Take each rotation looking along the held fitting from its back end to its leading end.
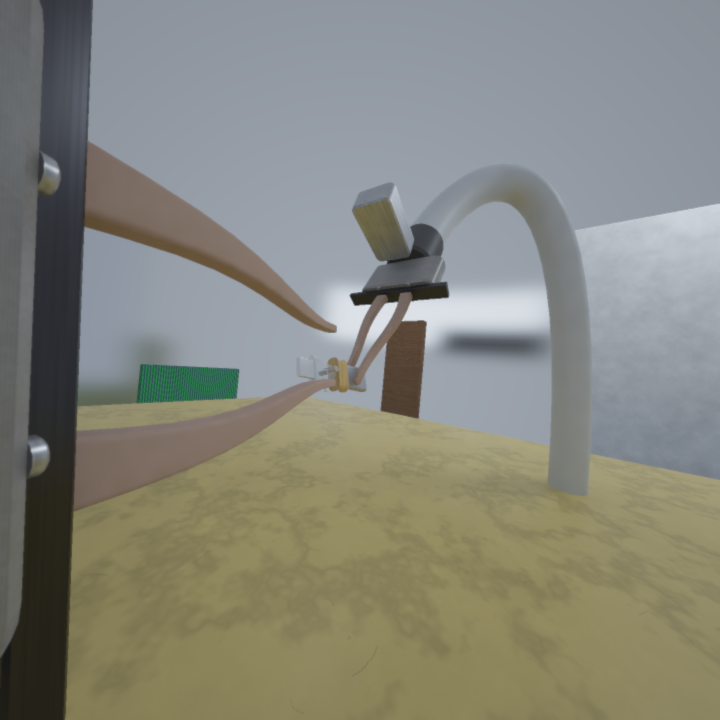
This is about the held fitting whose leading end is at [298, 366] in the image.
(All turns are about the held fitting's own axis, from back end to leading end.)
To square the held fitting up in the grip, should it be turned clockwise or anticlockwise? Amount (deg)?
15° anticlockwise
